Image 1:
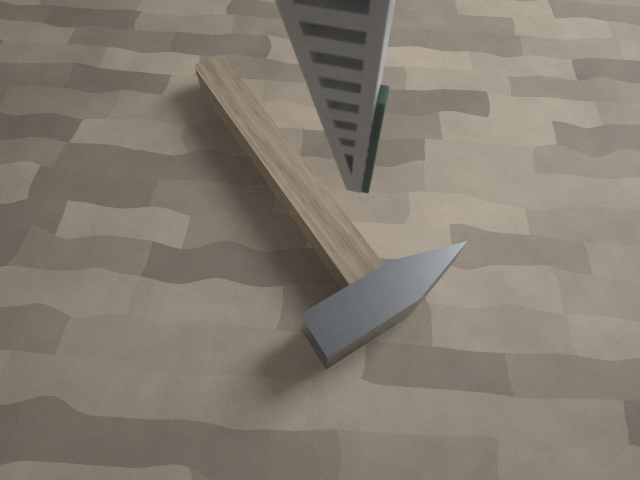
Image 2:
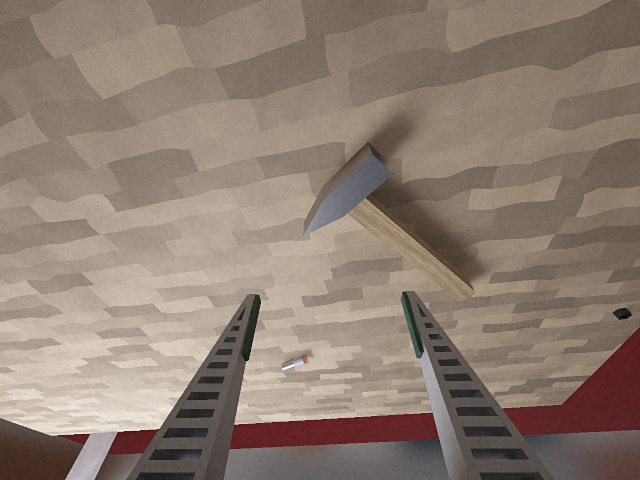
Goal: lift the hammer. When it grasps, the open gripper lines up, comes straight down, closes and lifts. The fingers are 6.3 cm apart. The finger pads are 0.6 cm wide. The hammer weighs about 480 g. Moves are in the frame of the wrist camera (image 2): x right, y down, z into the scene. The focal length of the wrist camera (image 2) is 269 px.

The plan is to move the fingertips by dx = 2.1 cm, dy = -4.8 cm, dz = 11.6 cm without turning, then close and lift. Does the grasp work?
No.

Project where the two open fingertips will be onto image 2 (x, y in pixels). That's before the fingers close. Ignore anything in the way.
(313, 214) and (384, 212)

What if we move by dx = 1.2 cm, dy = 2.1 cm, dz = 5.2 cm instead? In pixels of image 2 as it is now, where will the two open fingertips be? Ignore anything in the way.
(296, 312) and (394, 310)

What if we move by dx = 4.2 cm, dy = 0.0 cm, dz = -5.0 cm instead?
(376, 338) and (622, 334)
